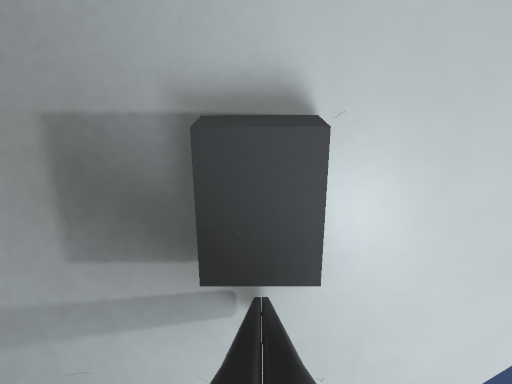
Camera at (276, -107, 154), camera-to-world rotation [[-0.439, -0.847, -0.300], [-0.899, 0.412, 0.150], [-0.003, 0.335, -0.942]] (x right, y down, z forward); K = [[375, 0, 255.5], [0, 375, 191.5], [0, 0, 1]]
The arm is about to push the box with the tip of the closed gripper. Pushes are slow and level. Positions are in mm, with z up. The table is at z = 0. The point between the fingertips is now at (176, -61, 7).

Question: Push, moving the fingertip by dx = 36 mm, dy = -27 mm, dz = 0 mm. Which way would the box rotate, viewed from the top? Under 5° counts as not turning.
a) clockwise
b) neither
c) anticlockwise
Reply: c

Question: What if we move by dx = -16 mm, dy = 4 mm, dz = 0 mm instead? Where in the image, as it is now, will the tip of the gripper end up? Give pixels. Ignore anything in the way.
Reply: (269, 337)

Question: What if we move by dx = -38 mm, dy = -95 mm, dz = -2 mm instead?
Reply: (480, 293)

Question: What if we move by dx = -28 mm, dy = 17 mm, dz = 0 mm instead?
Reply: (256, 364)

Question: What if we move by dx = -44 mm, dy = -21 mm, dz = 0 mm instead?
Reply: (339, 360)

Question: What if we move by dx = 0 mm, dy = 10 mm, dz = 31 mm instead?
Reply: (240, 367)
